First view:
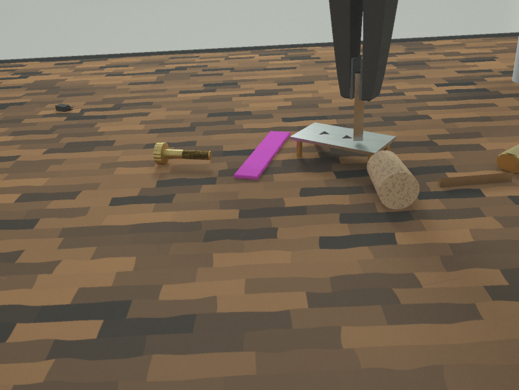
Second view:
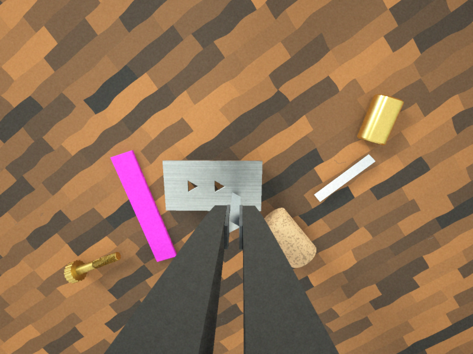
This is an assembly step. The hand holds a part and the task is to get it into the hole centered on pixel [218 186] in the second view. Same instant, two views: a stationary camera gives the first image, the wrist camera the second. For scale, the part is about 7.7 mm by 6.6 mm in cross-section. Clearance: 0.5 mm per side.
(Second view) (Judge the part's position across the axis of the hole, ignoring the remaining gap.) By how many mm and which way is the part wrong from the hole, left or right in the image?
15 mm right
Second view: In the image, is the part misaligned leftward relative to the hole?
No
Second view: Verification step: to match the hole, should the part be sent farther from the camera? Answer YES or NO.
NO
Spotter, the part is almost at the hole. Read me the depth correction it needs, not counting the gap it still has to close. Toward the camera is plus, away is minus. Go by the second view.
+5 mm
